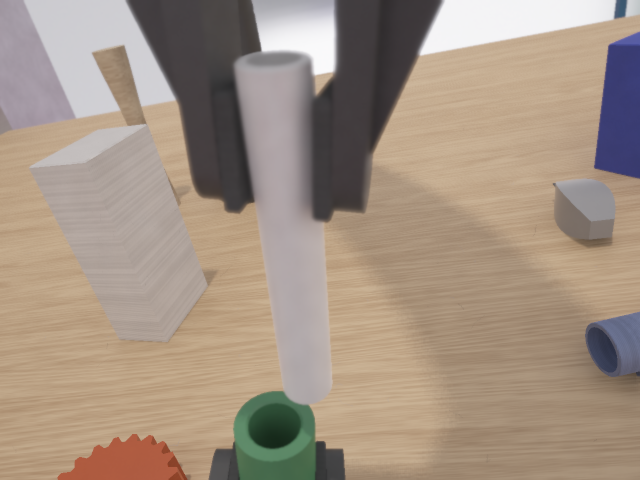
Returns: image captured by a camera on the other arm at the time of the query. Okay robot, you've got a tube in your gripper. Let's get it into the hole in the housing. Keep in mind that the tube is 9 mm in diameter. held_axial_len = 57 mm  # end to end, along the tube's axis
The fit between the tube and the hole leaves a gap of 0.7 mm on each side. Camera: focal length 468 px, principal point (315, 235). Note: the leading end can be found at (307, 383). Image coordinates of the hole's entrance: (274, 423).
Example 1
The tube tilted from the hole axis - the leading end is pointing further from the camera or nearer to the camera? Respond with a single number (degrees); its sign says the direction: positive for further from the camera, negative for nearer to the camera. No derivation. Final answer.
3
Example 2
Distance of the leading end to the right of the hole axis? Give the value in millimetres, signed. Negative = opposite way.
6.5
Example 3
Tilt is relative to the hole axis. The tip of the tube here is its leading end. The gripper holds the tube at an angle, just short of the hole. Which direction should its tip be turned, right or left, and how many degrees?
Left, 4 degrees
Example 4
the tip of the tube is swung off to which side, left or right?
right
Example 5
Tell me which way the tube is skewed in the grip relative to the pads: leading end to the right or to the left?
right
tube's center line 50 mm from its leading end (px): (280, 117)
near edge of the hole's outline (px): (274, 447)
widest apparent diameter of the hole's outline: 54 px
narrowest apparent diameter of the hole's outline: 45 px
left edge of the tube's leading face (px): (283, 385)
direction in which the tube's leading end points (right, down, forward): [0.06, 0.82, 0.57]
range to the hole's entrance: 9.8 cm
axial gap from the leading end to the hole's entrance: 11.2 mm
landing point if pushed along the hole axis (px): (308, 423)
